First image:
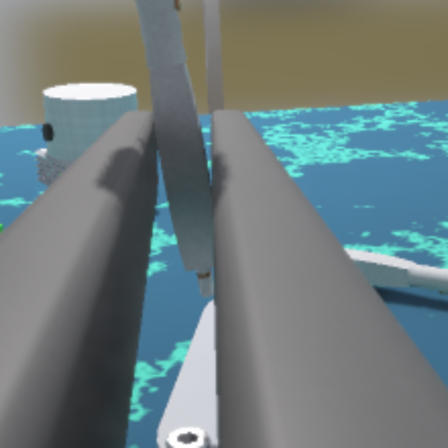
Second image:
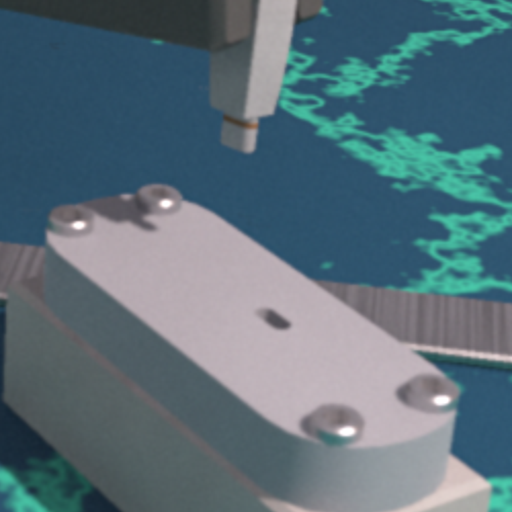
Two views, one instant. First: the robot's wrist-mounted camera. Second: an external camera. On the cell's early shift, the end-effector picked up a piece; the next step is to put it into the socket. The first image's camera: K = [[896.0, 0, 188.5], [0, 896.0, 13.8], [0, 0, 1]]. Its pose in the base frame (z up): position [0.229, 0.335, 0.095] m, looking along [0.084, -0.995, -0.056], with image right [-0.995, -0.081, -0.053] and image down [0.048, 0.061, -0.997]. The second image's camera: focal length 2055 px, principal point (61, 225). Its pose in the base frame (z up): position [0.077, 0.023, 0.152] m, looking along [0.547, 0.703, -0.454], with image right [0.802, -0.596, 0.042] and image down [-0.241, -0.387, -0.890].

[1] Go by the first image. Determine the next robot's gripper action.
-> Tilt the piece's back end 7° right and 4° away from the camera, pivoting on its tip. Twist it 8° clockwise, as seen from its back end. Shift the piece 0.0061 m right and 0.0145 m away from the camera. Then slide it straight in.
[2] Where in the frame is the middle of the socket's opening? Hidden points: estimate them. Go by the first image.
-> (247, 350)
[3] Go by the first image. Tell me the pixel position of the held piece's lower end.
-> (207, 290)
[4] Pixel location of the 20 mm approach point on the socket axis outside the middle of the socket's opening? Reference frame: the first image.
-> (241, 237)
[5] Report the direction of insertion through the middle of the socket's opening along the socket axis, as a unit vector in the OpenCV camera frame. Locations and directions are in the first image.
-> [0.05, 1.00, 0.06]
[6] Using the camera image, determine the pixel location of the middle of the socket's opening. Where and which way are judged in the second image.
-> (272, 318)
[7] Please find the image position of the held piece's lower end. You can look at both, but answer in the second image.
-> (237, 146)
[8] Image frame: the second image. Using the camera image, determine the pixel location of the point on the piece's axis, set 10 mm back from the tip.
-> (246, 71)
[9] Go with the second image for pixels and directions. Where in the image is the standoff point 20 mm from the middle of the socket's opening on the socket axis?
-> (287, 173)
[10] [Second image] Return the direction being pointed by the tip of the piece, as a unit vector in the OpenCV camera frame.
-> [-0.09, 0.94, 0.34]
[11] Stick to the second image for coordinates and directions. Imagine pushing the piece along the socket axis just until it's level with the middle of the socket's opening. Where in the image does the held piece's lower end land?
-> (227, 260)
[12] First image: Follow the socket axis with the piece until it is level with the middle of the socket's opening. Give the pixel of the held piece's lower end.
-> (212, 391)
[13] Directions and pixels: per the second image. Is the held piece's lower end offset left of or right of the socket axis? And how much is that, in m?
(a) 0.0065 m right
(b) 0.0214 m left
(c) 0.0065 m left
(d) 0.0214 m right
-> c
